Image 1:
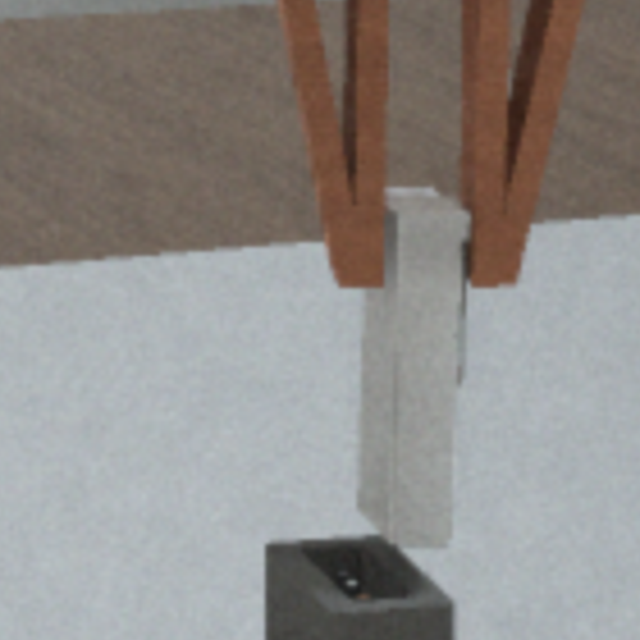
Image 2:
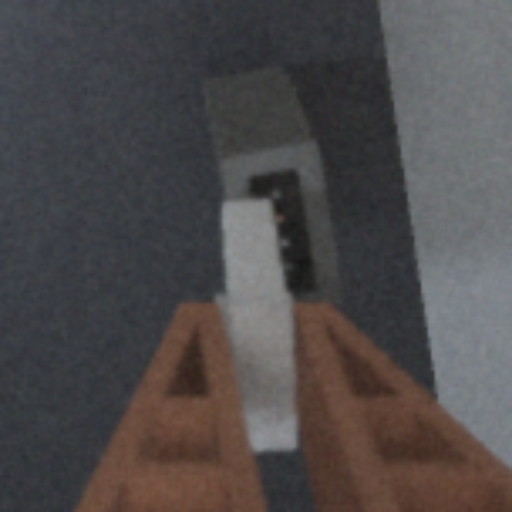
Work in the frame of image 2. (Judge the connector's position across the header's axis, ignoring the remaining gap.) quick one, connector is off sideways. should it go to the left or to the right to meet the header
to the right
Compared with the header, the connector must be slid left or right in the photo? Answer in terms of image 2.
Right
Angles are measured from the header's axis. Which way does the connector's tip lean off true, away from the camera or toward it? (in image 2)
Toward
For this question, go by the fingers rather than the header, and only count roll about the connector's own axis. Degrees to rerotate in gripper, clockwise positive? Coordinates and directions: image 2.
+5°
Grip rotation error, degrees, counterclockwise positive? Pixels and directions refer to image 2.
+5°
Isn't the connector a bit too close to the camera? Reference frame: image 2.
No
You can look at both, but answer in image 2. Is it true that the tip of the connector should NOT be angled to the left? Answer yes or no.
no
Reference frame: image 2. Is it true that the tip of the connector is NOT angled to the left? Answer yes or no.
yes
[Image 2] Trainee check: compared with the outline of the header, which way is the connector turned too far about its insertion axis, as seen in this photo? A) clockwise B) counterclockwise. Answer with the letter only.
A
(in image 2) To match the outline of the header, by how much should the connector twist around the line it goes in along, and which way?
Anticlockwise, 7°.
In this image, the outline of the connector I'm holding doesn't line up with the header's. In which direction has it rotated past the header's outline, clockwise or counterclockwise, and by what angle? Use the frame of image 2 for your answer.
Clockwise, 7°.
